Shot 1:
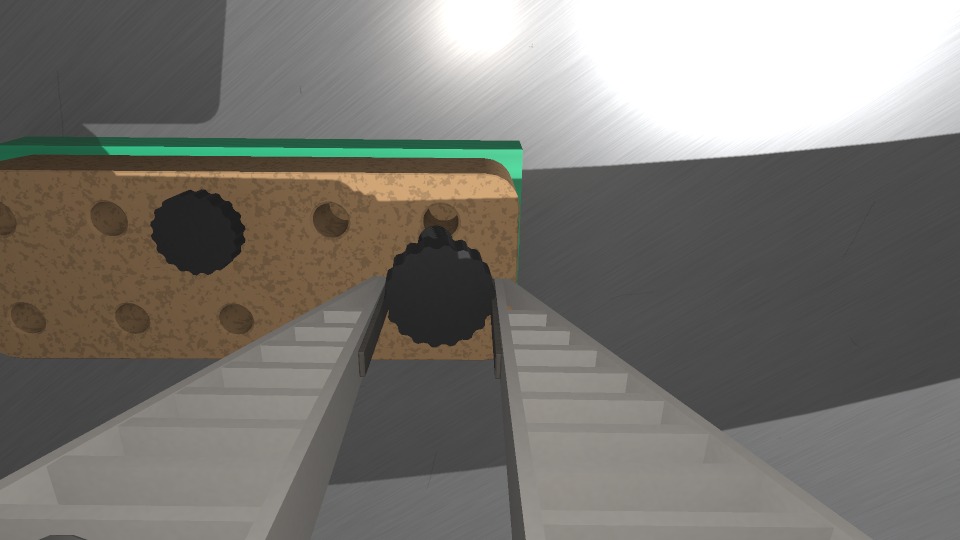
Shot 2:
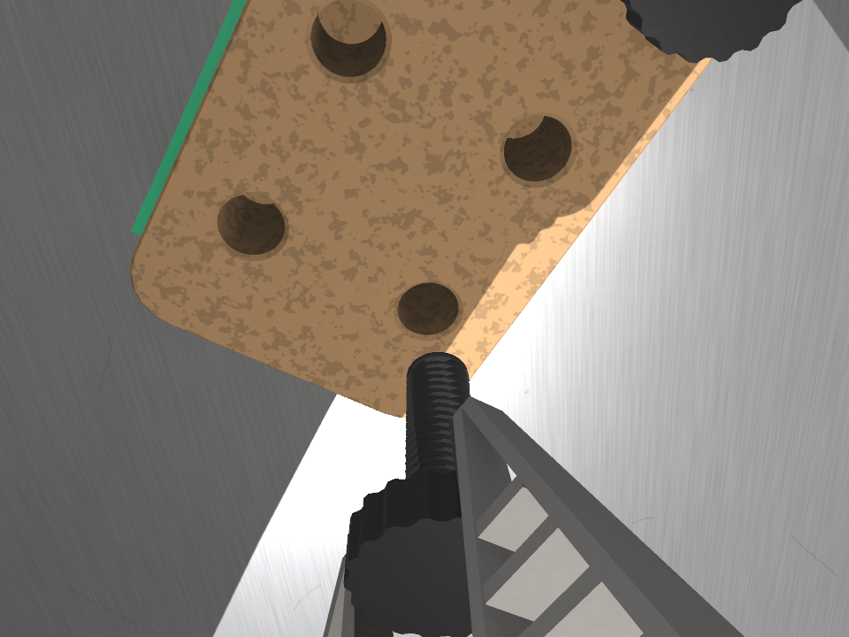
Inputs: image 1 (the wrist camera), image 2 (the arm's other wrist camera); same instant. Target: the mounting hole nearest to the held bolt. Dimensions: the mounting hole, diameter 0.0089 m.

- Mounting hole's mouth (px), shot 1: (440, 222)
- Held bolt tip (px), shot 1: (435, 241)
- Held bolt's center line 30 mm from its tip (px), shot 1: (440, 296)
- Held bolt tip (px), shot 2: (437, 374)
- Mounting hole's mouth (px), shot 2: (428, 311)
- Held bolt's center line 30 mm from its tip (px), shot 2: (443, 577)
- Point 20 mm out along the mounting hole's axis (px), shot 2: (440, 397)
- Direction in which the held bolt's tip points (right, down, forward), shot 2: [-0.01, -0.59, 0.81]
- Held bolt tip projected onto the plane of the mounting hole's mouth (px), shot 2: (428, 309)
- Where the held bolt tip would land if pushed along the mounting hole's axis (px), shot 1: (439, 222)

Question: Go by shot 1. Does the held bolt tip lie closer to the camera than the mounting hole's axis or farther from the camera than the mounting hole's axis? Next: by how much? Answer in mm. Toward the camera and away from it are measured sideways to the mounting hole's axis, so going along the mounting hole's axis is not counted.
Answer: Farther, 0.2 mm

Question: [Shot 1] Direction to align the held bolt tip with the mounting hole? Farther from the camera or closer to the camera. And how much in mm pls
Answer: Closer, 0.2 mm

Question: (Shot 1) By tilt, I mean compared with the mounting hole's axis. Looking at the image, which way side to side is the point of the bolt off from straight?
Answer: Left

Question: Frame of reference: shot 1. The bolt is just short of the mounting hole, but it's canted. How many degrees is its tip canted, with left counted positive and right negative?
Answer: +5°

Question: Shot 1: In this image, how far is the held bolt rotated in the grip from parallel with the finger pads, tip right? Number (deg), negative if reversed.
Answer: -5

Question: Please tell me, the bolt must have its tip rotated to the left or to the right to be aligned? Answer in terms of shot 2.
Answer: To the left.

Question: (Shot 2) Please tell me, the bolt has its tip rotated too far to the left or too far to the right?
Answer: Too far to the right.
